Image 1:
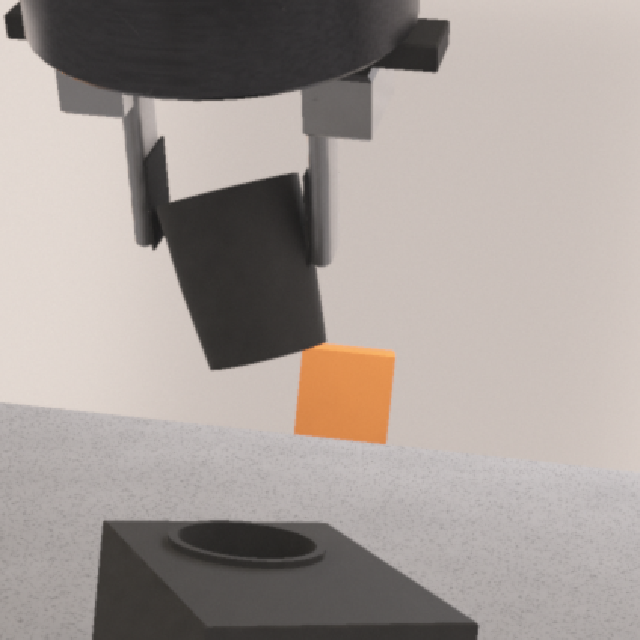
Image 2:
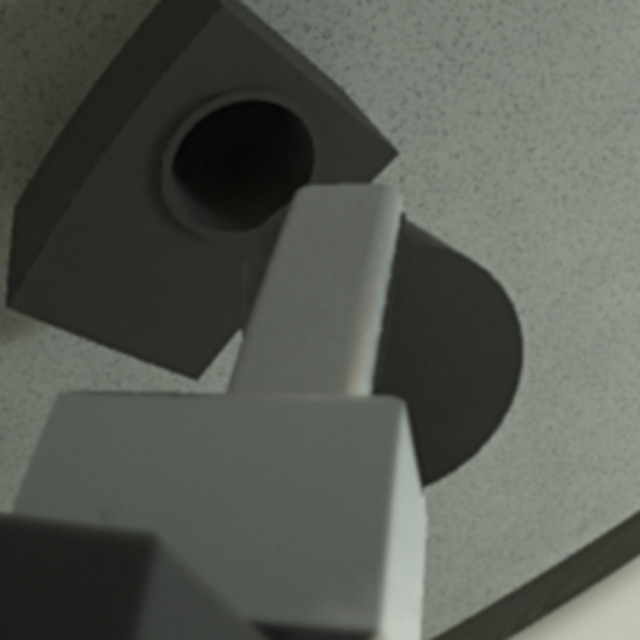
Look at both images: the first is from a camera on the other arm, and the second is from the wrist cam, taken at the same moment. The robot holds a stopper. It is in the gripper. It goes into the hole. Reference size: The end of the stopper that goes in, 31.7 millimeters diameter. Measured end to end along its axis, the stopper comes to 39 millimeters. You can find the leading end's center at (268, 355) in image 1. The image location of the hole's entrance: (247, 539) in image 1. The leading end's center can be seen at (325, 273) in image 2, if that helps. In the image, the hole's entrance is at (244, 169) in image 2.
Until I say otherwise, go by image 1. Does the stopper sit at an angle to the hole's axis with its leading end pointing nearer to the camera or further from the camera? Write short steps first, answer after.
If it were straight, the stopper would be seen about 83° from end-on
It's seen about 85° from end-on
Its back end leans 85 - 83 = 2° further from the camera, so its leading end points nearer to the camera
Answer: nearer
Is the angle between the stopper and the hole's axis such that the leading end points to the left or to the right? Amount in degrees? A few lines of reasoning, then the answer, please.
Leading end at (268, 355)
30 mm back along its center line: (236, 228)
If it were straight, that would be at (281, 225)
The difference has a component of 44.1 px to the left
At about 4.39 px/mm, that's 44.1 / 4.39 = 10.0 mm
Its back end leans asin(10.0 / 30) = 19° that way, so its leading end points to the right
Answer: 19° right
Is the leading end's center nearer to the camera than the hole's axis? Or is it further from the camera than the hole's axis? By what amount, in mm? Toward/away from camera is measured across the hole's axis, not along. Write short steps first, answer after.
Image 1: leading end at (268, 355), hole at (247, 539)
Image 2: leading end at (325, 273), hole at (244, 169)
Let g be the gap along the axis, d the offset away from image 1's camera, and s the offset to the right in image 1
s ≈ 0.7 mm
In image 1 it looks 42.0 mm out along the axis: 0.97 g + 0.24 d = 42.0
In image 2 it looks 4.6 mm across the axis (right is positive): 0.99 d + 0.11 s = 4.6
Solving: g = 42.2 mm, d = 4.6 mm
Answer: 4.6 mm further
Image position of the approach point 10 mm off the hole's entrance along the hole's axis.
(251, 496)
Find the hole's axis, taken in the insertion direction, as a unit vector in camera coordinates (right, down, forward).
[-0.10, 0.99, 0.08]
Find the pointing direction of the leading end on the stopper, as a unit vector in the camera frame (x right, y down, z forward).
[0.24, 0.97, 0.04]
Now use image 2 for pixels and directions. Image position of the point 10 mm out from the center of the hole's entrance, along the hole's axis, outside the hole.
(254, 191)
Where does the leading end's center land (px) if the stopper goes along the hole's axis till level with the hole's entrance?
(263, 160)
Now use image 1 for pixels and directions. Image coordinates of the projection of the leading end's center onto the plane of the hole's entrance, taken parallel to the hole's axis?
(250, 535)
